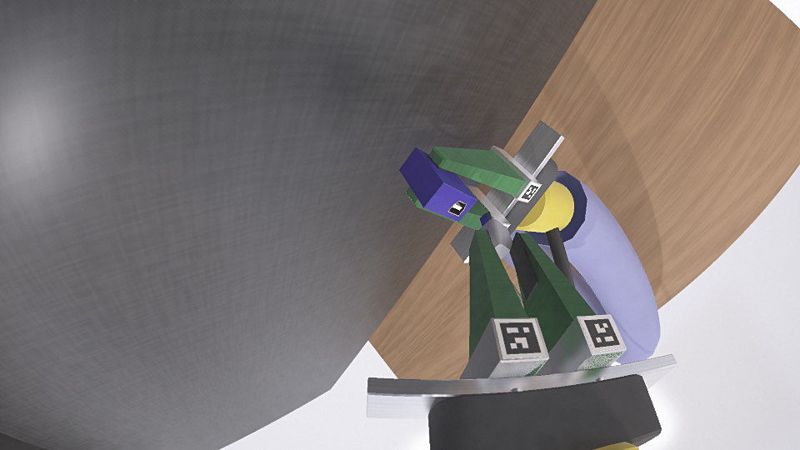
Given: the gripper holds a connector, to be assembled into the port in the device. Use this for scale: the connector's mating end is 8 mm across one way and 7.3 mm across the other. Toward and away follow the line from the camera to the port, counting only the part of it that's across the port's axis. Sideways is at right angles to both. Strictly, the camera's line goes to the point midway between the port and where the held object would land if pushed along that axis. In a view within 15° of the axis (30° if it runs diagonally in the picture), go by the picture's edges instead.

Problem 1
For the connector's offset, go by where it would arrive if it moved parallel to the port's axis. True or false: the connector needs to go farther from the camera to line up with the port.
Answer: False

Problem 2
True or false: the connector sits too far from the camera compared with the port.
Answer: True

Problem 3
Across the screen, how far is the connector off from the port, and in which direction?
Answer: 11 mm to the right

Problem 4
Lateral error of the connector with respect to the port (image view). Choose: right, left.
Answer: Right

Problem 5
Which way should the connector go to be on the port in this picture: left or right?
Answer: left

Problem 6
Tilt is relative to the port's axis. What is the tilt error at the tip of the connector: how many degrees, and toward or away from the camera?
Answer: 17° away from the camera

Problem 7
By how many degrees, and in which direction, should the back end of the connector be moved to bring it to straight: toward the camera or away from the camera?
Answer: 17°, away from the camera

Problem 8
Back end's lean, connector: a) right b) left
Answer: b

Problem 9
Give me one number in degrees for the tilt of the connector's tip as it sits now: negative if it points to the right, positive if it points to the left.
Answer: -12°

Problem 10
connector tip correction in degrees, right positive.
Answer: -12
